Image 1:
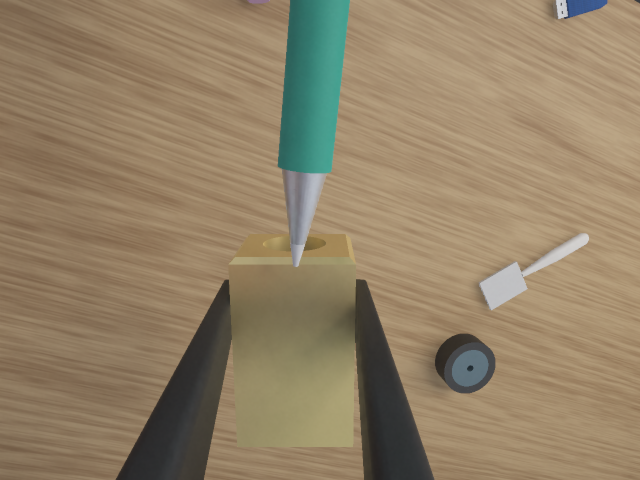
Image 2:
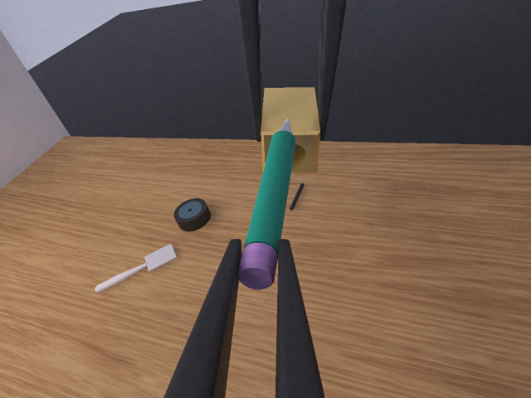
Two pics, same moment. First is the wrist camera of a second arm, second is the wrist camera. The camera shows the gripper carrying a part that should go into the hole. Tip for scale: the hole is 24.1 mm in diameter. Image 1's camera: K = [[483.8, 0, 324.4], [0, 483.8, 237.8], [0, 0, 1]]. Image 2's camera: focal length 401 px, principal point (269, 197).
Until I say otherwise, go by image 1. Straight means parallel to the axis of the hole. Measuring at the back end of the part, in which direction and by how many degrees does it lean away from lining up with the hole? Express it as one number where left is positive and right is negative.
-5.8°
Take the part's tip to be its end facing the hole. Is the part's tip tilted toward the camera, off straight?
No.
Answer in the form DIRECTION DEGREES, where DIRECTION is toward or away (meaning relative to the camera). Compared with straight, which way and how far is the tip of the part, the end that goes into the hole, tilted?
away 3.2
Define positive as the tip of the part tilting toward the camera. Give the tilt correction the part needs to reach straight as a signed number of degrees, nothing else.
3.2
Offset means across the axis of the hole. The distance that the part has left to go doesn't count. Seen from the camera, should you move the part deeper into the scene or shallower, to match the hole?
Deeper
